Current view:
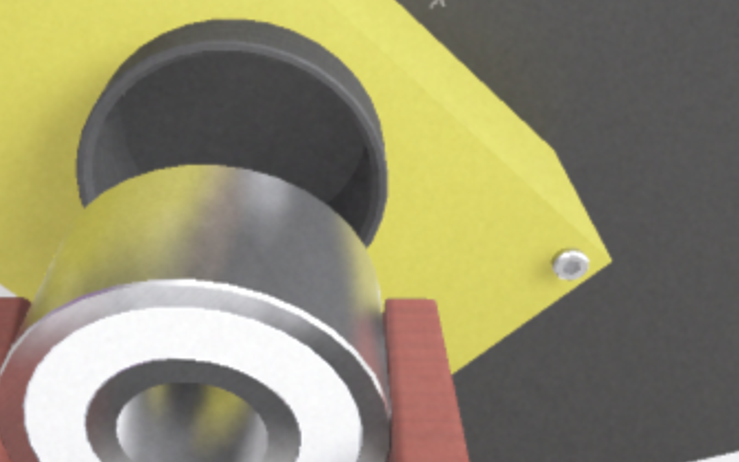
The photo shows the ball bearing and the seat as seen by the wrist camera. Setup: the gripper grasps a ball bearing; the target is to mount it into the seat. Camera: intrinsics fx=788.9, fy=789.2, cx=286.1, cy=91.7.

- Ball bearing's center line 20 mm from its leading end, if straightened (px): (193, 416)

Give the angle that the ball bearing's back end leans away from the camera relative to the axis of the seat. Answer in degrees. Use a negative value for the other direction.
+2

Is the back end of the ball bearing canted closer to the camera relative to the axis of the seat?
No
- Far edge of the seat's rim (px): (209, 297)
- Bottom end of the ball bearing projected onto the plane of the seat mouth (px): (233, 211)
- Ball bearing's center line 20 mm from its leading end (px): (194, 421)
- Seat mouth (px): (230, 187)

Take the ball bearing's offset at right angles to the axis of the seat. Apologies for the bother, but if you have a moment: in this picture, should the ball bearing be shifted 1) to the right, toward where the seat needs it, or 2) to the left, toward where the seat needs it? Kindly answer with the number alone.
2
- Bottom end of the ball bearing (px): (215, 303)

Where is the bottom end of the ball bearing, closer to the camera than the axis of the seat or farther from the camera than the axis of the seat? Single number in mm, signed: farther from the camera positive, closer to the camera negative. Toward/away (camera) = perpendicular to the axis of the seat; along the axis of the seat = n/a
+4

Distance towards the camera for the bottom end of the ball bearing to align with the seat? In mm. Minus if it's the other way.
+4
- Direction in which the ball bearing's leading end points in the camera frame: [0.04, -0.46, 0.89]
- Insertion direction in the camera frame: [0.05, -0.42, 0.91]
